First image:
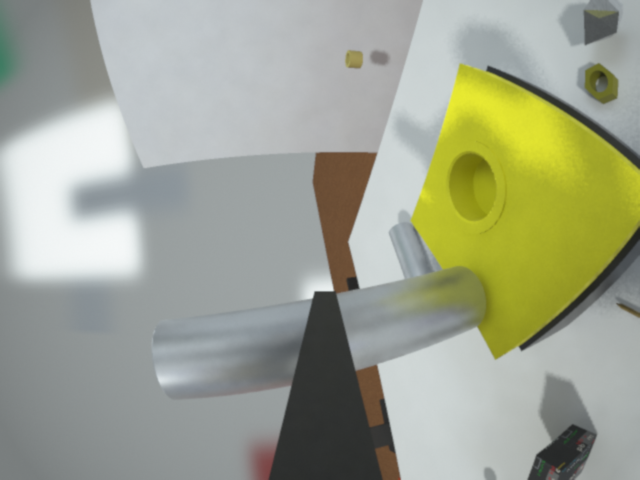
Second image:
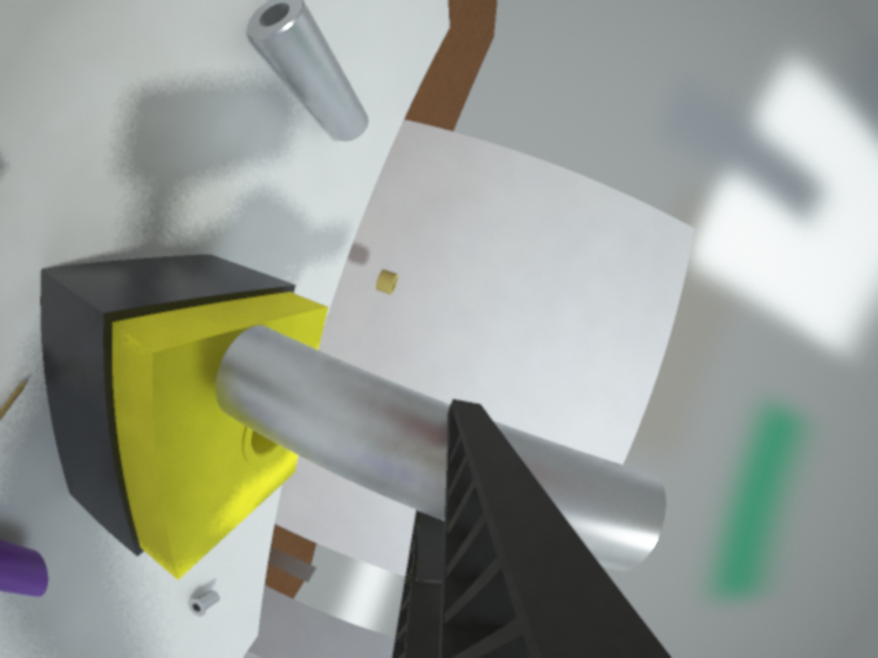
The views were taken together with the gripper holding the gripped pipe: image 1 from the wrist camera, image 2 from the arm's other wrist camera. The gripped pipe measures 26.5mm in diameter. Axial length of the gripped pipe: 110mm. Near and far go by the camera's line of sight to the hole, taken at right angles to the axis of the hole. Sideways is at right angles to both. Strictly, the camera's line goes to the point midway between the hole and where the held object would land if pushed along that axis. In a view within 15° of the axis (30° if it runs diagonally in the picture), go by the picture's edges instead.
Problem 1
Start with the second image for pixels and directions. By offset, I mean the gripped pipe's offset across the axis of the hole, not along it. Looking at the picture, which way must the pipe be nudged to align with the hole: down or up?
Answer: Down
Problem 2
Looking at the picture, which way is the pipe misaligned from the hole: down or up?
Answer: Up
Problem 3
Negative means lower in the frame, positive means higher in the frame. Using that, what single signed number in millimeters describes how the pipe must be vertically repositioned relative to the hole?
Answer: -11 mm
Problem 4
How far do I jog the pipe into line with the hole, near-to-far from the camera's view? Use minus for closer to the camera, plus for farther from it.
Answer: +42 mm
